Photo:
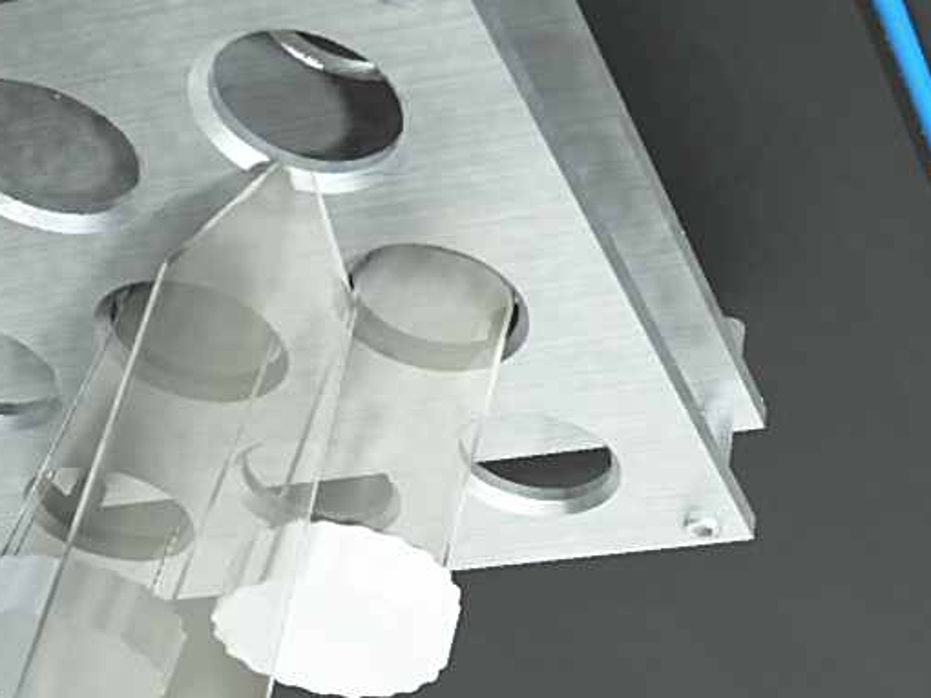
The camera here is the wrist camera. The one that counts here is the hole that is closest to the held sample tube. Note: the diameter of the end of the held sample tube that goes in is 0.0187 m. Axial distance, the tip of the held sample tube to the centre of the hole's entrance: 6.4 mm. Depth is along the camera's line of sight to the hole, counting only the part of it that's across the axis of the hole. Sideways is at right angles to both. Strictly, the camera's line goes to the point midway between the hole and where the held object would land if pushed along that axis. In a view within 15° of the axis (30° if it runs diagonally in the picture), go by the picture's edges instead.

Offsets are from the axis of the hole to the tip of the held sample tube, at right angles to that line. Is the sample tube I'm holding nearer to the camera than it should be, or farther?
It's farther than it should be.

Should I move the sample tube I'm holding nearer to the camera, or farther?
I should move it nearer.

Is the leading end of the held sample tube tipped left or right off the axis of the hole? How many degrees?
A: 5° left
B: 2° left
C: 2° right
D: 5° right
A

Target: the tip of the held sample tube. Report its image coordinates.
[292, 176]

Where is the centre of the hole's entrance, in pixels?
[302, 114]

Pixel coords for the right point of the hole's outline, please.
[395, 150]

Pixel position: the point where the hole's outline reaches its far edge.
[277, 173]

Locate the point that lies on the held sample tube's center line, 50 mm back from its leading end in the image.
[169, 611]

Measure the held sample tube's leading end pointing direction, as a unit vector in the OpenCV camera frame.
[-0.04, -0.72, 0.69]

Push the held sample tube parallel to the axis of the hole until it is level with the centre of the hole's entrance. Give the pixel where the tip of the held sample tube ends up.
[309, 135]

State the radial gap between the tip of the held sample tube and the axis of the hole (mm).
3 mm
